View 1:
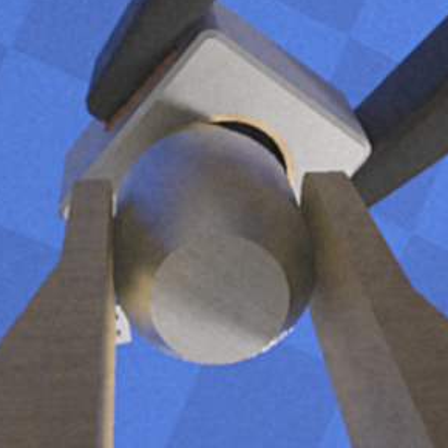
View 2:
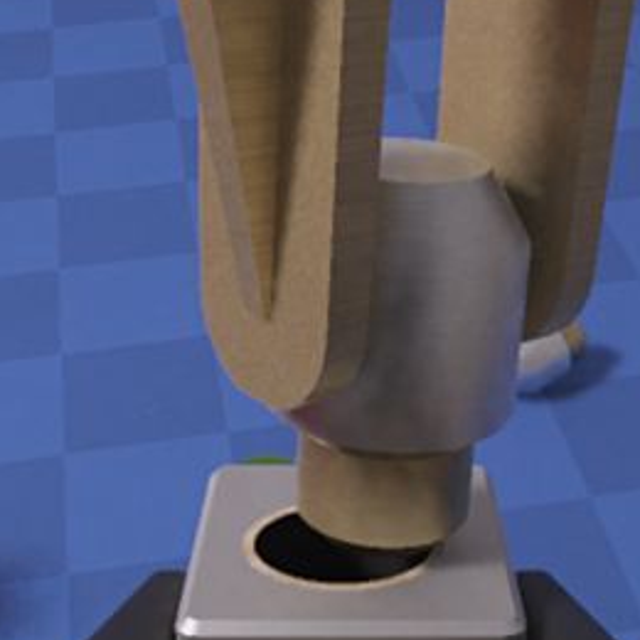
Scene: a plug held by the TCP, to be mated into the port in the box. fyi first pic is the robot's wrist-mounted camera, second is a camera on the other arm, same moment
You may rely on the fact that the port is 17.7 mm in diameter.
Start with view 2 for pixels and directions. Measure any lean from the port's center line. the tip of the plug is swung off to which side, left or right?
left
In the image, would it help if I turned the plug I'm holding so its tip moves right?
Yes
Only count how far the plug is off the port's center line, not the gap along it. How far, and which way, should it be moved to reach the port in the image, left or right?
3.7 mm left
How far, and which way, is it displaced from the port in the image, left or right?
3.7 mm right
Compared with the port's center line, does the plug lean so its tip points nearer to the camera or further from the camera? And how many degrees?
4° further
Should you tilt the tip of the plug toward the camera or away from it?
toward
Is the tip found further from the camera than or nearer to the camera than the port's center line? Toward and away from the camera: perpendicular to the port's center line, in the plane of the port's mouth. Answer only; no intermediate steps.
Further
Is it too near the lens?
No
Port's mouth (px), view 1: (226, 176)
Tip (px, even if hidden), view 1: (198, 174)
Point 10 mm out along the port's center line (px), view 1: (232, 209)
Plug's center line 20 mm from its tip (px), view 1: (208, 233)
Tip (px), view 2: (380, 526)
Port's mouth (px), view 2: (343, 542)
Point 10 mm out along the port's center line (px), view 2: (343, 447)
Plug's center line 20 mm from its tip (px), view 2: (393, 338)
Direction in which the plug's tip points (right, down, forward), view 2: [-0.05, 0.93, 0.37]
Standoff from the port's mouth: 0.9 mm
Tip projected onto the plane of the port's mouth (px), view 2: (380, 534)
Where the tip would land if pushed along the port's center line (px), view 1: (198, 172)
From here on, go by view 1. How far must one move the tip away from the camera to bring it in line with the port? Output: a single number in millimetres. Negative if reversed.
1.4
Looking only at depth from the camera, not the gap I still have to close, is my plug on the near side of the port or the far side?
It's on the near side.
